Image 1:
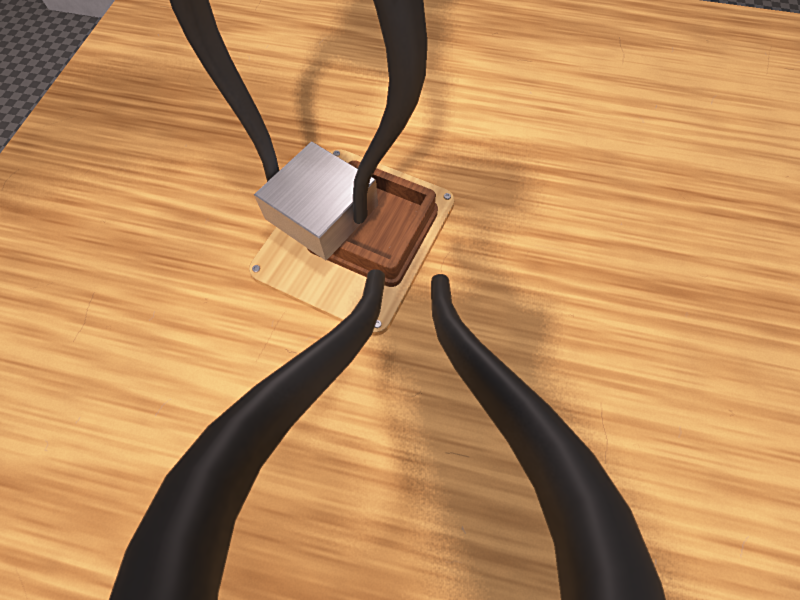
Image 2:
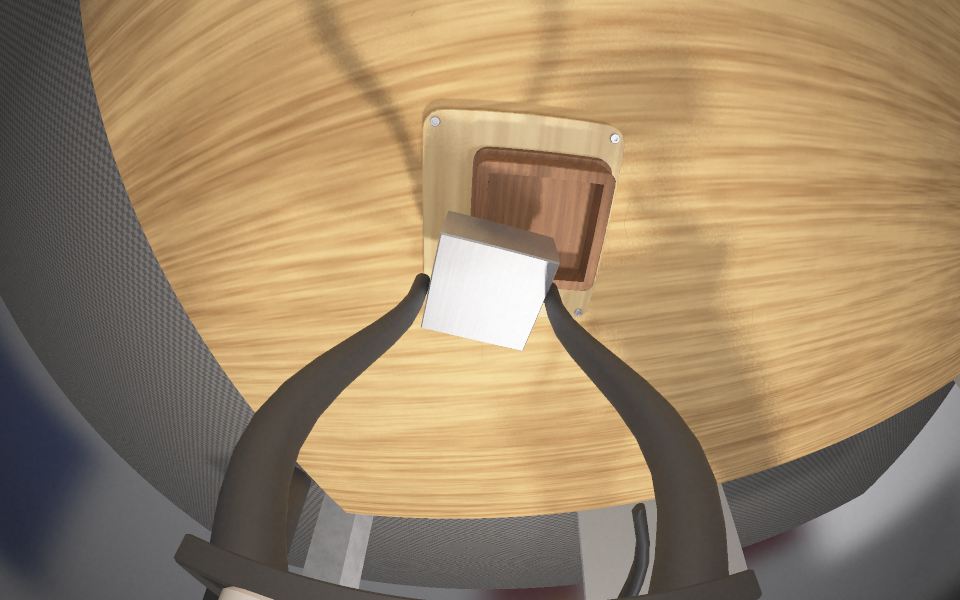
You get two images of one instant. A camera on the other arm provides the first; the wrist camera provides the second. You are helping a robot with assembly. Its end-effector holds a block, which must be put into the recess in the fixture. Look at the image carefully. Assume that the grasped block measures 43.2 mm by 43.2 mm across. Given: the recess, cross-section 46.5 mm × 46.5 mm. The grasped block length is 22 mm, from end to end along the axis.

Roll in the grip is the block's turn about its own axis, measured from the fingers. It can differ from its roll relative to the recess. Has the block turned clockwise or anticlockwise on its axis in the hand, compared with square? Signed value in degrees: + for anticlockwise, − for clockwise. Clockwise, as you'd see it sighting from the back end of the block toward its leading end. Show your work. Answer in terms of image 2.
Across its leading end, its midline runs from (439, 257) to (535, 280)
Square in the fingers, that would run from (438, 265) to (537, 272)
So it's rolled about 11° clockwise
Answer: -11
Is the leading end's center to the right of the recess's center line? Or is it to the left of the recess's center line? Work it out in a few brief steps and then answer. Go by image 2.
Leading end at (487, 268), recess at (540, 231)
Gap along the axis ≈ 6.3 mm
Pushed straight in, it lands at (488, 261)
Its miss has a component of 54.7 px to the left
Scale that way ≈ 2.34 px/mm
Offset = 54.7 / 2.34 = 23.4 mm
Answer: left
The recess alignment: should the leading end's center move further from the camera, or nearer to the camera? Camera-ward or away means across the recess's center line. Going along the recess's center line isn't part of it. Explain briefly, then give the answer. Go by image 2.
Image 2: leading end at (487, 268), recess at (540, 231)
Image 1: leading end at (322, 212), recess at (371, 210)
Let g be the gap along the axis, d the offset away from image 2's camera, and s the offset to the right in image 2
s ≈ -23.3 mm
In image 2 it looks 10.3 mm out along the axis: 0.42 g + 0.89 d + 0.16 s = 10.3
In image 1 it looks 1.4 mm out along the axis: 0.58 g - 0.75 d - 0.31 s = 1.4
Solving: g = 6.4 mm, d = 12.7 mm
Answer: nearer
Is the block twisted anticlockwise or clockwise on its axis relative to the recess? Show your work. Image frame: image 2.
Across its leading end, its midline runs from (439, 257) to (535, 280)
Matched to the recess, that would run from (438, 265) to (537, 272)
So it's rolled about 11° clockwise
Answer: clockwise
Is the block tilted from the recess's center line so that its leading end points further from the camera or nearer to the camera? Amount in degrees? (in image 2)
0°
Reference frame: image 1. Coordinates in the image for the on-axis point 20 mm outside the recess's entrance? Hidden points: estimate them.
(368, 188)
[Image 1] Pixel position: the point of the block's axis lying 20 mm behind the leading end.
(315, 189)
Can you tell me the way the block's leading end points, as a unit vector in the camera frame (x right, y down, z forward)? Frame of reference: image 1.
[0.01, 0.43, 0.90]
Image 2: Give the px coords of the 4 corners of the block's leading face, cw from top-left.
(449, 211), (551, 238), (520, 318), (430, 297)
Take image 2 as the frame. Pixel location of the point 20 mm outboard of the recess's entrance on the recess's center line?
(545, 253)
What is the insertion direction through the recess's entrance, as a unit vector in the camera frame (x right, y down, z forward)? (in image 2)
[0.04, -0.57, 0.82]
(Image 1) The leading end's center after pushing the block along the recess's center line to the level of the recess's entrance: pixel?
(323, 219)
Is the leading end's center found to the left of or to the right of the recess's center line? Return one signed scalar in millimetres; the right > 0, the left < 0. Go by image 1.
-26.6
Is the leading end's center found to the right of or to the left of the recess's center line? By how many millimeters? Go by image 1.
left, 26.6 mm
